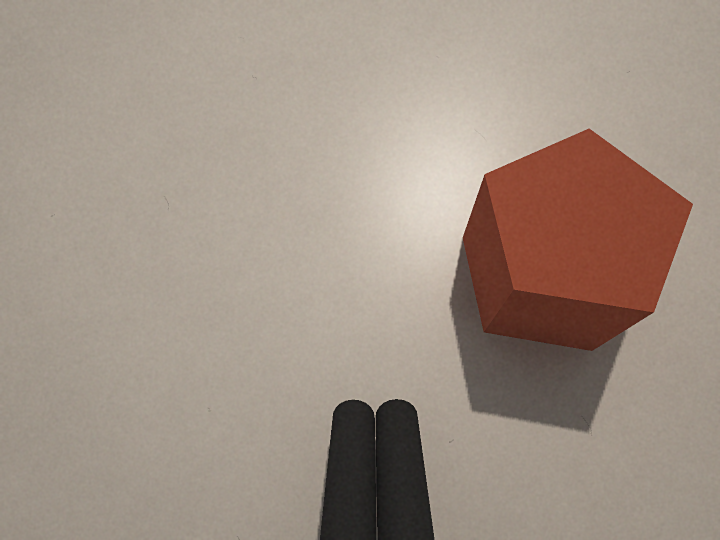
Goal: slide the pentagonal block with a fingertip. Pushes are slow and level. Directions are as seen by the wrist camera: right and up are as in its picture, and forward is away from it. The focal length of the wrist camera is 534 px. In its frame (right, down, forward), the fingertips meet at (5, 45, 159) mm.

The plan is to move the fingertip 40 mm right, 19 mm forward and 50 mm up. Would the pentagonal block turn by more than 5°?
Yes

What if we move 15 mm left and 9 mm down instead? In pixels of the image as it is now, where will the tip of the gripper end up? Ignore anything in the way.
(324, 449)

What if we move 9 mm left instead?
(345, 420)

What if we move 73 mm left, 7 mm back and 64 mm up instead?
(120, 200)

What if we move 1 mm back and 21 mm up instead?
(375, 348)

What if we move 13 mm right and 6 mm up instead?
(419, 399)
